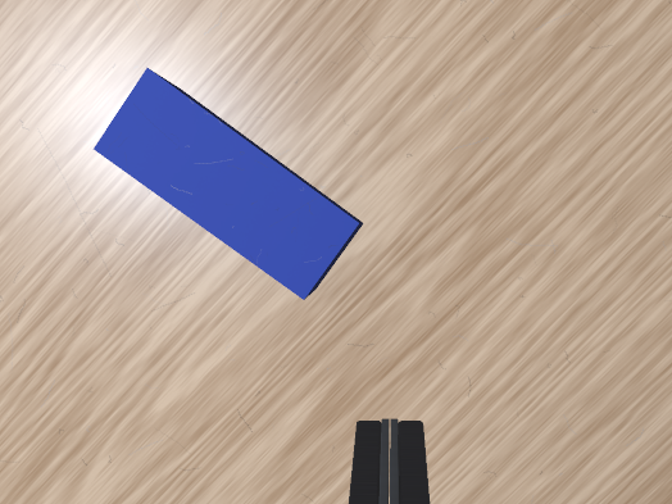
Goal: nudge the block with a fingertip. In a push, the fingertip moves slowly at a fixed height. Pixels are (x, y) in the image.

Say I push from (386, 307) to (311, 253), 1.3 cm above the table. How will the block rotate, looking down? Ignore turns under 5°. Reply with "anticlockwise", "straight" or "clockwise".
straight
